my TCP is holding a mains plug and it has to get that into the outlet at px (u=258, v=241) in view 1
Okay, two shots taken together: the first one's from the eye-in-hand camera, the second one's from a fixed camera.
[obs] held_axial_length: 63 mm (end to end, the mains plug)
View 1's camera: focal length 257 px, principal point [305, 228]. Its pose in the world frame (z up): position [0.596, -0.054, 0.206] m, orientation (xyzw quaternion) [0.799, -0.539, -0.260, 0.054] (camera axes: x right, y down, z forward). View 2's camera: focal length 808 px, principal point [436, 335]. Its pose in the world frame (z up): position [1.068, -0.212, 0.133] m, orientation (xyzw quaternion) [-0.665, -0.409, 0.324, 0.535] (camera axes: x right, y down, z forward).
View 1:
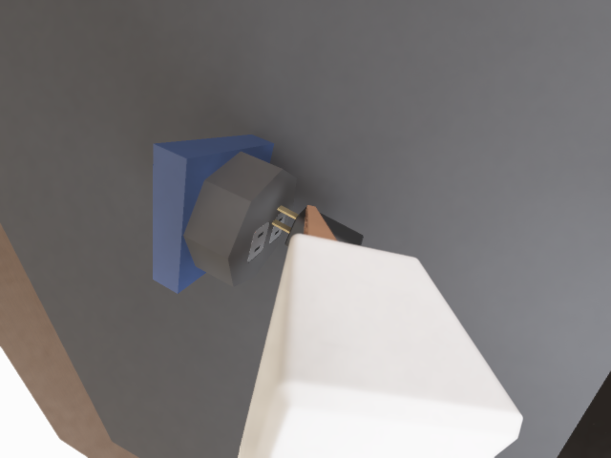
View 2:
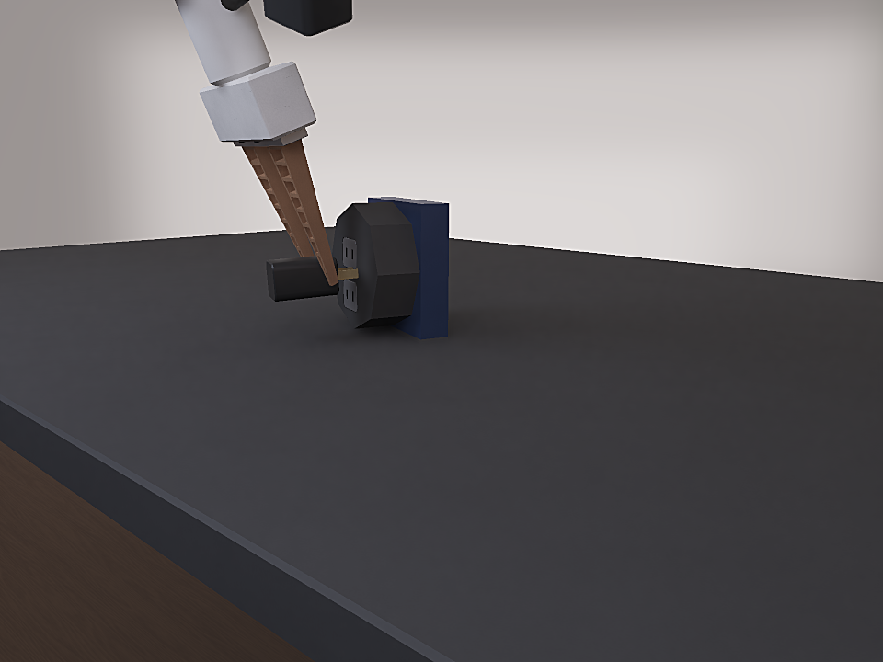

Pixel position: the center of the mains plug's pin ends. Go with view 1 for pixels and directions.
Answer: [276, 214]
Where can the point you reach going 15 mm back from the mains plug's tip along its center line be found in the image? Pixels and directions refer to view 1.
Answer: [293, 224]
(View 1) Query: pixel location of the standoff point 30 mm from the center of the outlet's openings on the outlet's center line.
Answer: [294, 259]
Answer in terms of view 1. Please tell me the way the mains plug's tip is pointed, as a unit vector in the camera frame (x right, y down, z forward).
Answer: [-0.88, -0.47, 0.11]
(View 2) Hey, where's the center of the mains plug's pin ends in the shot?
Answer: [355, 272]
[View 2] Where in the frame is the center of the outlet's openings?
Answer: [349, 253]
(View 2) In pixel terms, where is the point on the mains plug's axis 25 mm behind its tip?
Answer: [322, 275]
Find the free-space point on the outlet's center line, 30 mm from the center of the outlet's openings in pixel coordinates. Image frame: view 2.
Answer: [311, 255]
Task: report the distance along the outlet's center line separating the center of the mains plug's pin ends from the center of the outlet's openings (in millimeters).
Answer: 3.1 mm
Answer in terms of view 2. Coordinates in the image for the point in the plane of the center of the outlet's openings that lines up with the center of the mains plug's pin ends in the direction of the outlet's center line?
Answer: [359, 271]
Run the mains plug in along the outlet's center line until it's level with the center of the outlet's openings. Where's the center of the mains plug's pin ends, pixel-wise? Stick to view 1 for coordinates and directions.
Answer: [272, 212]
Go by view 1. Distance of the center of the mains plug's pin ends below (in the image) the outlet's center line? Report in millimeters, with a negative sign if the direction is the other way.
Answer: -23.6
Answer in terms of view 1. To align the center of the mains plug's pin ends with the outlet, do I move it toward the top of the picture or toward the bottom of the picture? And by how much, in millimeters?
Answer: Down, 23.6 mm
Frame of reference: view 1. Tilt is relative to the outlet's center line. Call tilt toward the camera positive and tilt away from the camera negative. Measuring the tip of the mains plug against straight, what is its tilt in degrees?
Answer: +5°
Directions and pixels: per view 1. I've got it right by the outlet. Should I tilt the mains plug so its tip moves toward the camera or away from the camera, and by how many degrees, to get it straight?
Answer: Tip away from the camera, 5°
